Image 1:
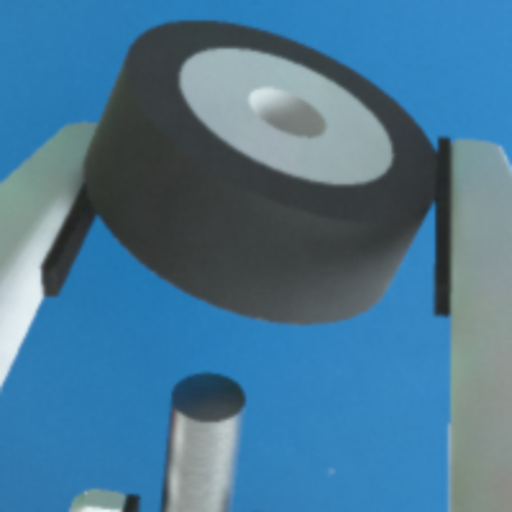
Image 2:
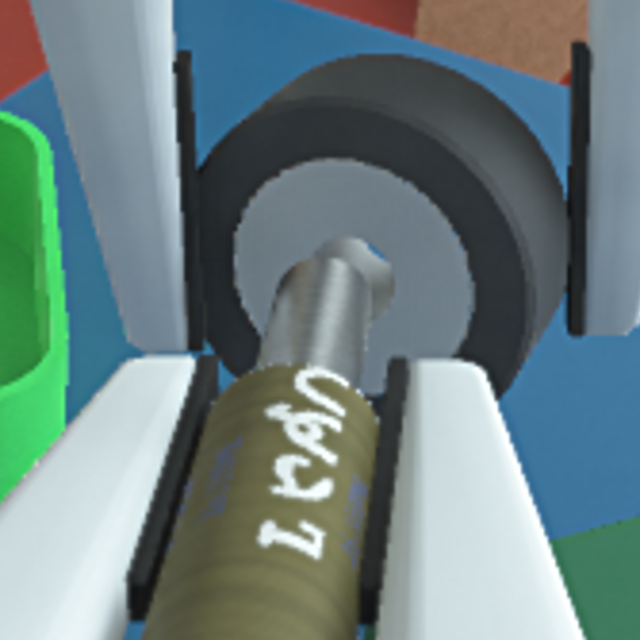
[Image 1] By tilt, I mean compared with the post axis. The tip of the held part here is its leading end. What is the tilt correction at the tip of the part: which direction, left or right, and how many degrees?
Right, 16°
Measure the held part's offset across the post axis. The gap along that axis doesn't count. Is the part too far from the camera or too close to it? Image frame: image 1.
Too far from the camera, by 8.6 mm.
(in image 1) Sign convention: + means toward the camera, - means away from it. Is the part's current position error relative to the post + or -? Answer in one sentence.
The error is -.
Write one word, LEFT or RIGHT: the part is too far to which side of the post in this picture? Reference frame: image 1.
RIGHT
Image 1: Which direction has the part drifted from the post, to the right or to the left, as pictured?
It has drifted to the right.
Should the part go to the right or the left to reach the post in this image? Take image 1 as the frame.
The left
